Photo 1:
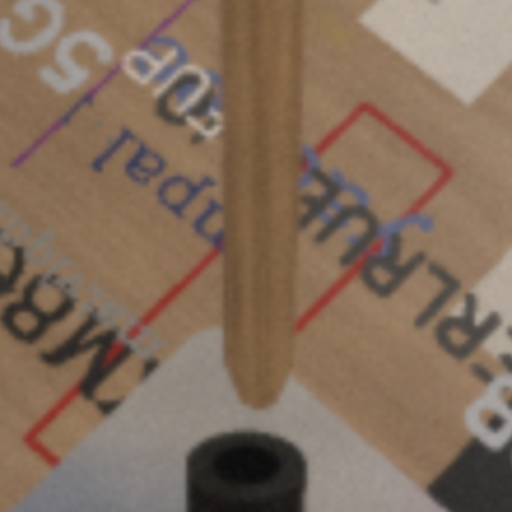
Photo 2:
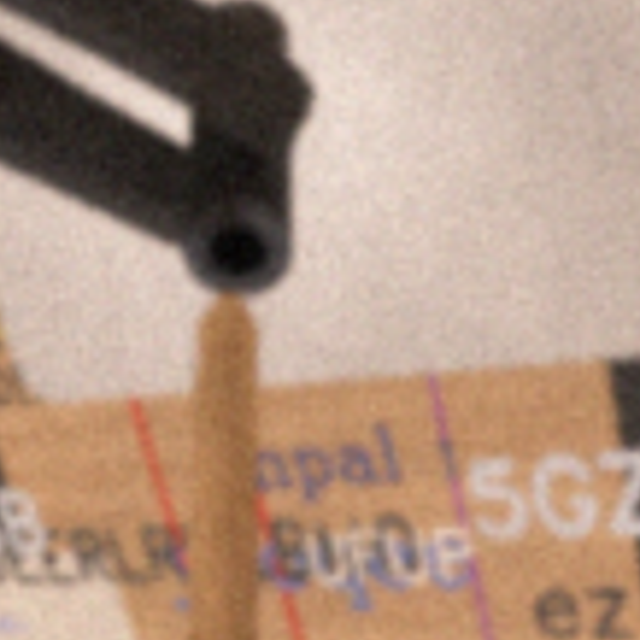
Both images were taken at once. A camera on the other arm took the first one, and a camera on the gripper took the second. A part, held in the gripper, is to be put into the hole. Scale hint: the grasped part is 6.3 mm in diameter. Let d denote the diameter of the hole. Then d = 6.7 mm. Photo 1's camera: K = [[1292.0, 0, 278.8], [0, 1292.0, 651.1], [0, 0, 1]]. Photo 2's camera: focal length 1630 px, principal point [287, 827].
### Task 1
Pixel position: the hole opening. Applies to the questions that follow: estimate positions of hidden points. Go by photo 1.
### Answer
[246, 464]
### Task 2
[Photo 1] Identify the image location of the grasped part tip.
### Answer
[258, 398]
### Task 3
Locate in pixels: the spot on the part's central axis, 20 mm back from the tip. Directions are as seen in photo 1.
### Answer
[261, 183]
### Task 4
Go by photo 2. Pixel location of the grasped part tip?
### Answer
[228, 307]
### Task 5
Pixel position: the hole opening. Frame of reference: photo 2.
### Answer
[238, 251]
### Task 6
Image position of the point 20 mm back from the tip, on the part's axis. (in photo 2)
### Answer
[225, 447]
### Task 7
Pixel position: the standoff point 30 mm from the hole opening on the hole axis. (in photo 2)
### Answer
[235, 459]
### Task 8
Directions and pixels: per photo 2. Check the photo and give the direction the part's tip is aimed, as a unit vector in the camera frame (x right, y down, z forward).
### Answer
[-0.01, -0.84, 0.55]
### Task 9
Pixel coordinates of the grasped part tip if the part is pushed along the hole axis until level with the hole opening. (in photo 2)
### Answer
[229, 258]
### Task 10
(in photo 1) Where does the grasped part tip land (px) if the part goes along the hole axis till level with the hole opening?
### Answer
[258, 467]
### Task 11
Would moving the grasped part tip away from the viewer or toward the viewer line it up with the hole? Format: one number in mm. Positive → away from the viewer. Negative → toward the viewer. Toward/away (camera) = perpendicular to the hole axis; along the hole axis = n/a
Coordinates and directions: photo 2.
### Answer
-1
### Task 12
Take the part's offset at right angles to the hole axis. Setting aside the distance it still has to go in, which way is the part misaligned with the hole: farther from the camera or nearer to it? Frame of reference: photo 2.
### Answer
Farther
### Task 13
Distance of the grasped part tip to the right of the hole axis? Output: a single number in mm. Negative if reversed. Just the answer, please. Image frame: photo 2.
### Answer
-1
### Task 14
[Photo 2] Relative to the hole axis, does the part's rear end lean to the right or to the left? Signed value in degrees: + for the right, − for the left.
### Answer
0.0
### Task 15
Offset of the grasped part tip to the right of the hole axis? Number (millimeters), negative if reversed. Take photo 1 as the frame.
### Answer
1
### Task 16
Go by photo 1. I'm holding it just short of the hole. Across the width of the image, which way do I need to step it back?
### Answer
To the left.
